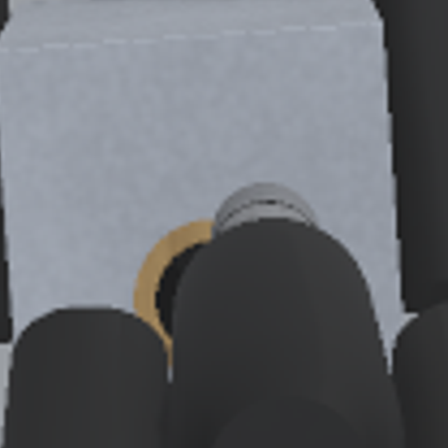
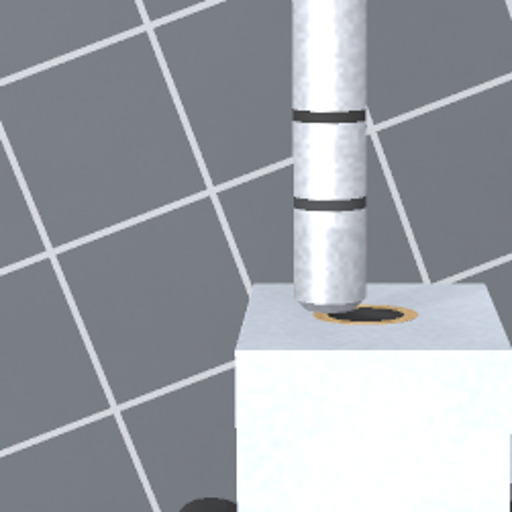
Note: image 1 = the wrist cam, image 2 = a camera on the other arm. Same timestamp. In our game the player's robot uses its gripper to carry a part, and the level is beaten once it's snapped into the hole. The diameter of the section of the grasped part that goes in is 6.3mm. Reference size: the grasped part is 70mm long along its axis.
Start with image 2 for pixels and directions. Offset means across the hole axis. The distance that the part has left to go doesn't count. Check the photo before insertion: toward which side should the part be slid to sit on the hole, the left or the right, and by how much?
The right, 3.2 mm
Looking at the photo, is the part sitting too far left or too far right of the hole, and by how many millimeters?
Too far left, 3.2 mm
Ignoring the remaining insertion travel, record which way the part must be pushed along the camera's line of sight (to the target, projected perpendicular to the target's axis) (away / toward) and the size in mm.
Away, 3.8 mm
